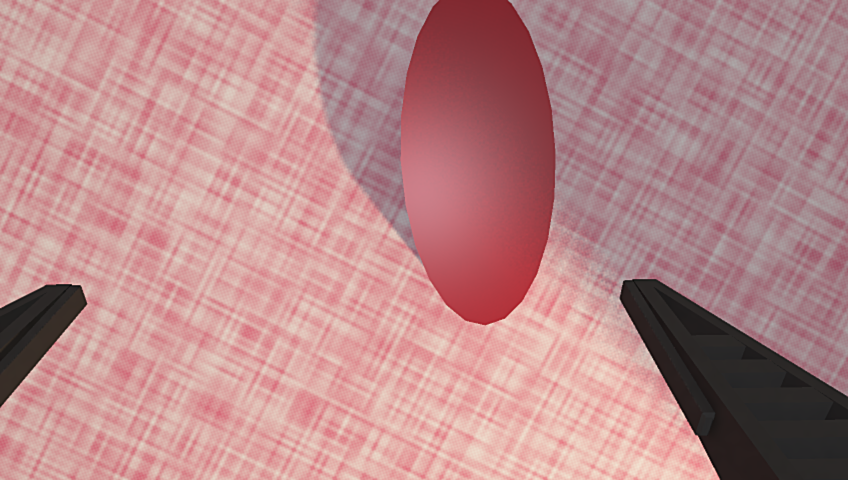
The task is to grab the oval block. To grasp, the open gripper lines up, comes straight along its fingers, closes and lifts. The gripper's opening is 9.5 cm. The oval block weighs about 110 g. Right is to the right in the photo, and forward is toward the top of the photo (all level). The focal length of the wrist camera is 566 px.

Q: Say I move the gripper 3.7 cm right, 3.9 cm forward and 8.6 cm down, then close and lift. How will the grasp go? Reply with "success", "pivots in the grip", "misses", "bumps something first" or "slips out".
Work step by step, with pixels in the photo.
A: Open fingertips: [347, 130] and [637, 129]
Their height above the table: 1.6 cm
Way in: clear.
The fingers overlap it by 2.2 cm from their tips.
Width at the pads: 4.5 cm
Once gripped, the pads press on it head-on.
Weight: about 110 g
Center of mass: [472, 161]
The pads can hold that.
Answer: success
